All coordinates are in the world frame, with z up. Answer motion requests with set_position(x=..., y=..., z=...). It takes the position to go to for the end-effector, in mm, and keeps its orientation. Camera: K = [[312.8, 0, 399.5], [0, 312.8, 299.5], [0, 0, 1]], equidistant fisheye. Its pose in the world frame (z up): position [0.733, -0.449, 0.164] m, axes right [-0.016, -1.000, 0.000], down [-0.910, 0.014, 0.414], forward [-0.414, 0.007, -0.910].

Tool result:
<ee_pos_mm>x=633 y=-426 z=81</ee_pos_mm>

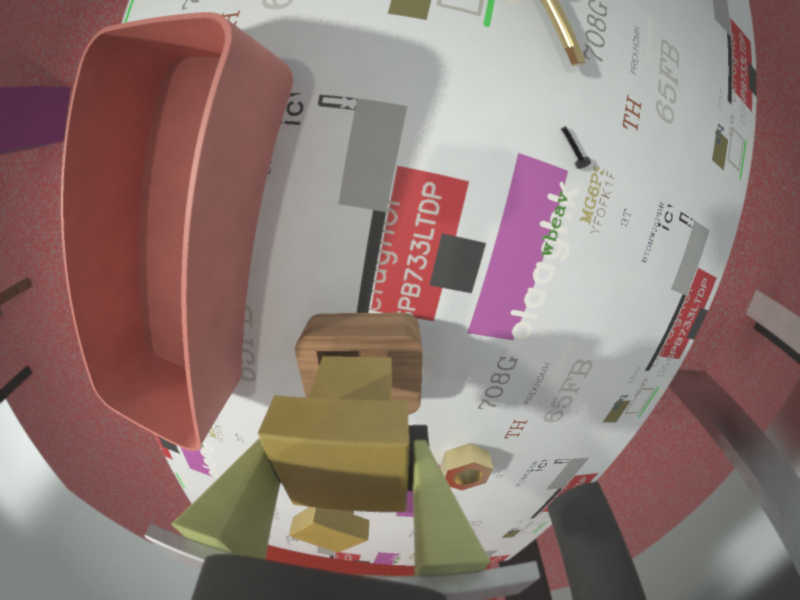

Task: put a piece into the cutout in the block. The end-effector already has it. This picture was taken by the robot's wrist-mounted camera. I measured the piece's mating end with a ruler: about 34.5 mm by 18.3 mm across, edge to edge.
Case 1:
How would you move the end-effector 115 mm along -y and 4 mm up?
set_position(x=633, y=-541, z=85)

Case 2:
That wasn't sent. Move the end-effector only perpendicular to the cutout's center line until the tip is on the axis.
set_position(x=627, y=-422, z=81)
